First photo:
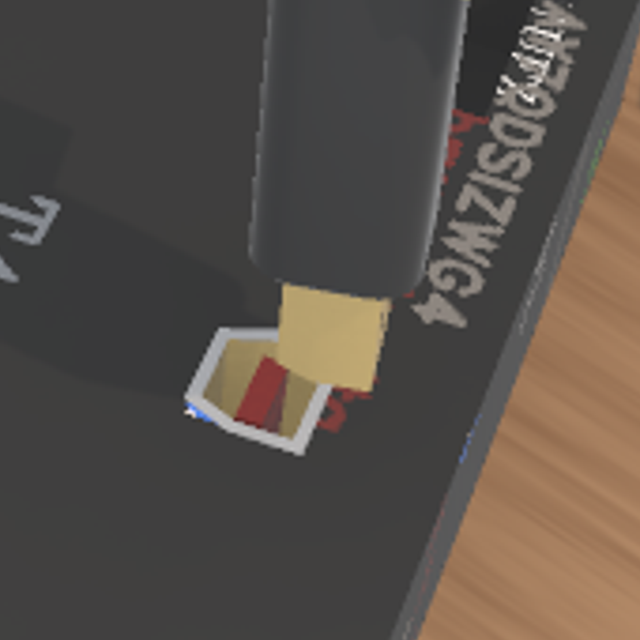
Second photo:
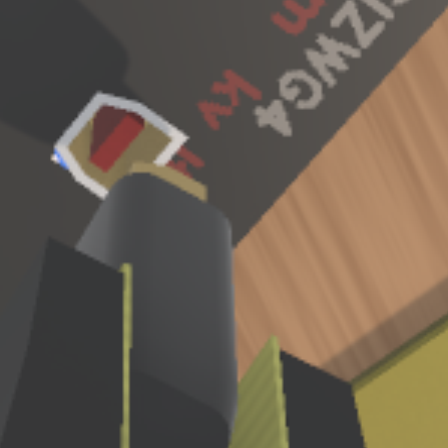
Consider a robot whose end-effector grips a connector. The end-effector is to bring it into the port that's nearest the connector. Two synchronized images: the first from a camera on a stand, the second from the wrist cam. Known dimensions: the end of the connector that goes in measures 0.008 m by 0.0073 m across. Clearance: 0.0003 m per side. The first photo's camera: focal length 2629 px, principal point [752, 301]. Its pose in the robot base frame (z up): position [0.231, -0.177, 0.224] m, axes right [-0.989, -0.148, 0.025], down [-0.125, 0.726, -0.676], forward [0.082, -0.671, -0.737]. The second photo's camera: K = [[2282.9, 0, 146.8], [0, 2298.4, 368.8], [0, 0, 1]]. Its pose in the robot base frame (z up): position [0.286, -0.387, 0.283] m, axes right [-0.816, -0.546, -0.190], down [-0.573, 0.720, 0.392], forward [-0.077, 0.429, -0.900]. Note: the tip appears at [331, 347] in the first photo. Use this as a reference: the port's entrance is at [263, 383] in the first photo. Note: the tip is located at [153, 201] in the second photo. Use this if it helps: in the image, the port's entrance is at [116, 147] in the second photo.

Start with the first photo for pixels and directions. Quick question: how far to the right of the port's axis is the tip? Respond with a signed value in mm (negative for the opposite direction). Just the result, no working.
+4.6

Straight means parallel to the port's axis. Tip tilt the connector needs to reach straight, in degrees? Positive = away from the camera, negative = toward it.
+6°

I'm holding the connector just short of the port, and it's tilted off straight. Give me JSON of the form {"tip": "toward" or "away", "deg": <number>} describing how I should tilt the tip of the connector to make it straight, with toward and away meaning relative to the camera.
{"tip": "away", "deg": 6}

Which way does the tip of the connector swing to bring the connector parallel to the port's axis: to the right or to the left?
left

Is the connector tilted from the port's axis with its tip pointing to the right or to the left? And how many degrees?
right, 2°

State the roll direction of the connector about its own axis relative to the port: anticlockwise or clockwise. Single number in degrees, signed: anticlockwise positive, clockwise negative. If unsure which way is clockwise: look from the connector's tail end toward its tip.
+8

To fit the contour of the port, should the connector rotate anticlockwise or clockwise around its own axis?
clockwise

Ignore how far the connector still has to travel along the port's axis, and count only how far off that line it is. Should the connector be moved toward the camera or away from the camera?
away from the camera

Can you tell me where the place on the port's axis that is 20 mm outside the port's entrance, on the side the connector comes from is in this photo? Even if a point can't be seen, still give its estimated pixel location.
[286, 215]

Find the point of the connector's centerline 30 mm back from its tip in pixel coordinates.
[366, 42]

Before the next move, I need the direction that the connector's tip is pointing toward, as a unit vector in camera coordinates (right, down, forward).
[-0.19, 0.70, 0.69]

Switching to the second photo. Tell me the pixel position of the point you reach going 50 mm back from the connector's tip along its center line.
[142, 429]

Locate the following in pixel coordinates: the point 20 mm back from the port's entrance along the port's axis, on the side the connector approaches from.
[107, 240]

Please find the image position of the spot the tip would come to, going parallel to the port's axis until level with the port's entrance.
[155, 172]

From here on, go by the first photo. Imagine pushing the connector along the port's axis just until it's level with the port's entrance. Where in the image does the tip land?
[322, 399]

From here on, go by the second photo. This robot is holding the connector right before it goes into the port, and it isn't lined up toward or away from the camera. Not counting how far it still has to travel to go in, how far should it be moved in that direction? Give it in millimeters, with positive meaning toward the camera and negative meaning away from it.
+2.4 mm

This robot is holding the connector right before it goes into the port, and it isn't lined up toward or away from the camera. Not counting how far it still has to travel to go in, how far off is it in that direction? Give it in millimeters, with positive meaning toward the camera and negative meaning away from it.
-2.4 mm
